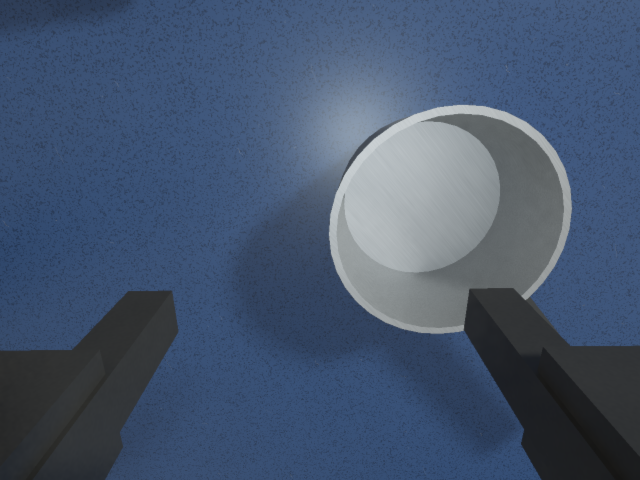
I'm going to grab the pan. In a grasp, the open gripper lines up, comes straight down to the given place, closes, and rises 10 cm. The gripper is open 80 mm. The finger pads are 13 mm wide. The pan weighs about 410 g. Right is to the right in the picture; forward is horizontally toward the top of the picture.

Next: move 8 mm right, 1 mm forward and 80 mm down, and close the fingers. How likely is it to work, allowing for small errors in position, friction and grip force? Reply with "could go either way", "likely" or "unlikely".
unlikely

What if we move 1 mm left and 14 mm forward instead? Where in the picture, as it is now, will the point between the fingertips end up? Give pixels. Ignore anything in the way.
(315, 261)

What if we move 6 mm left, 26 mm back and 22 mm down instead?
(304, 340)

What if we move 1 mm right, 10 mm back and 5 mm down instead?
(324, 329)

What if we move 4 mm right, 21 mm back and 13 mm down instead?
(332, 342)

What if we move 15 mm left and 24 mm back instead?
(269, 378)

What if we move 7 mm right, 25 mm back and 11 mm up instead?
(348, 407)

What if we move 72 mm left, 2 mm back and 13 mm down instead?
(88, 292)

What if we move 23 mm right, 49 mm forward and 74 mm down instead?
(377, 110)
